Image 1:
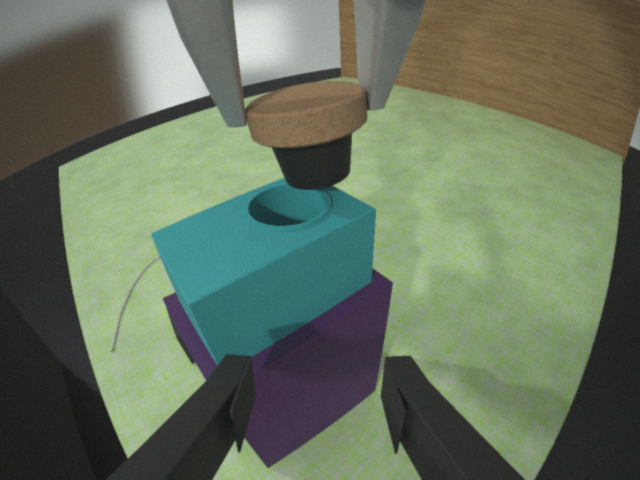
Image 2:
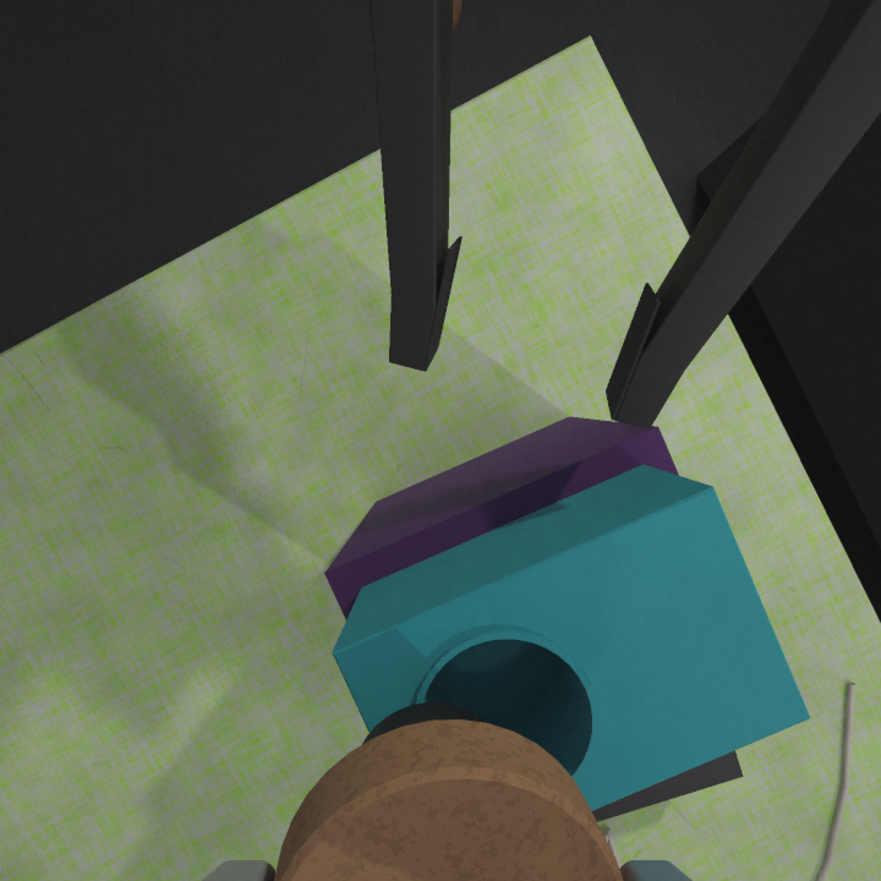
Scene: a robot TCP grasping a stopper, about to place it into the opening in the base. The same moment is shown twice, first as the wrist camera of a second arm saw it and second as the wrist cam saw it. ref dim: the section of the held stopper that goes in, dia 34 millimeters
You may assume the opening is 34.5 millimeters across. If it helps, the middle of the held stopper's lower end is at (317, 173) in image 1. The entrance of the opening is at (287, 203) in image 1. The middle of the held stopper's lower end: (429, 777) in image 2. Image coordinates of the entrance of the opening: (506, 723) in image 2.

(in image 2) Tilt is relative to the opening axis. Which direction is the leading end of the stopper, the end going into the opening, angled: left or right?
left

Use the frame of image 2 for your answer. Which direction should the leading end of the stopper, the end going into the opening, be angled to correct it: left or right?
right

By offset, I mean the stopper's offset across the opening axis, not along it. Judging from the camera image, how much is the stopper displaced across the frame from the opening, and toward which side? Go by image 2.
15 mm toward the left

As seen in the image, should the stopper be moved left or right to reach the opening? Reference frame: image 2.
Right

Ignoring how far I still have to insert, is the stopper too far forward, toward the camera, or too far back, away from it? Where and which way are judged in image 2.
It's too far back.

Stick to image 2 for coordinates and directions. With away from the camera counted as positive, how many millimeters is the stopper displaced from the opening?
4 mm

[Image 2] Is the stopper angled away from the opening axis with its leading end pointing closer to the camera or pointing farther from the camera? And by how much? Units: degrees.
1 degree closer

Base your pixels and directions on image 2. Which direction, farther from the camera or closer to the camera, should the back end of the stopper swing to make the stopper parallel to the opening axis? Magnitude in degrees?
1 degree closer

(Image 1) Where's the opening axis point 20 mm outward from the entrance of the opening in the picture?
(282, 160)

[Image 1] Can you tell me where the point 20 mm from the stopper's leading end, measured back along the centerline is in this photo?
(310, 130)

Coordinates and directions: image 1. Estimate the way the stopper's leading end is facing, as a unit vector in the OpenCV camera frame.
[0.15, 0.77, 0.62]

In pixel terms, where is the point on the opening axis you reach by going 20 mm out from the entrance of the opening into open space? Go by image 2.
(518, 787)

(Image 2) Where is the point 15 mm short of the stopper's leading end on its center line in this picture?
(437, 836)

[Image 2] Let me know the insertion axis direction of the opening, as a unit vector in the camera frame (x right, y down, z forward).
[0.00, -0.05, 1.00]

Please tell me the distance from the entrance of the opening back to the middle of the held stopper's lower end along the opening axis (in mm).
9

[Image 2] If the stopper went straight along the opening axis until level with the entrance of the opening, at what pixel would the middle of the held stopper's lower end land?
(431, 747)

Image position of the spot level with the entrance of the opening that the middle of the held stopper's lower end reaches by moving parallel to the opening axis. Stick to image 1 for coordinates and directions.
(318, 191)

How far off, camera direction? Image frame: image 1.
7 mm too far from the camera.

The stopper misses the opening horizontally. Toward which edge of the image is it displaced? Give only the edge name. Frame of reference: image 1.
right

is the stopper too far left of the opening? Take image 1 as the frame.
no
